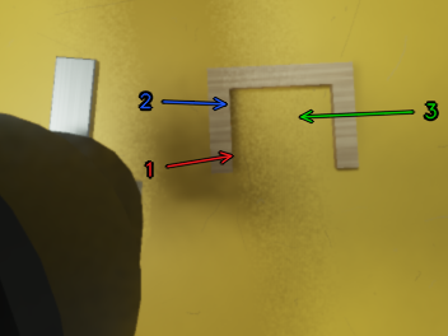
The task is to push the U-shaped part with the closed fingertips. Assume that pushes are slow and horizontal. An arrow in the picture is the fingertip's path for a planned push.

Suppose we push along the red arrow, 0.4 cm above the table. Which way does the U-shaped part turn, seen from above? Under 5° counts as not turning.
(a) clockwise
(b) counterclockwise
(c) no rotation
b
